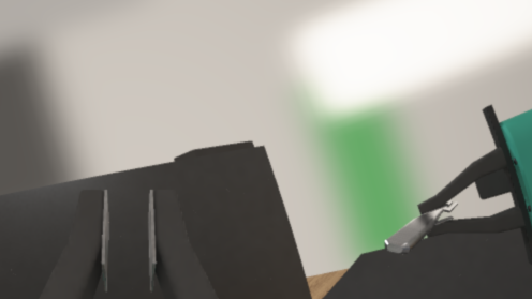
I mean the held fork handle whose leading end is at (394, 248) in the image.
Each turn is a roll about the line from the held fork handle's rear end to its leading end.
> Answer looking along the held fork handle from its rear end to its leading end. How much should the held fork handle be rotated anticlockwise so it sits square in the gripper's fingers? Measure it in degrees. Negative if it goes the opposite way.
-28

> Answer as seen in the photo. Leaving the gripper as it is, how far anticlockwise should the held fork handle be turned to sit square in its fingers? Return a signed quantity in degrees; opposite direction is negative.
28

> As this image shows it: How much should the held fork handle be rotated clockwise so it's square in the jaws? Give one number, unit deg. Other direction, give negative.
-28

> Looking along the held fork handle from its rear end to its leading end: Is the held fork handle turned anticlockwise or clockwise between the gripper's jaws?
anticlockwise
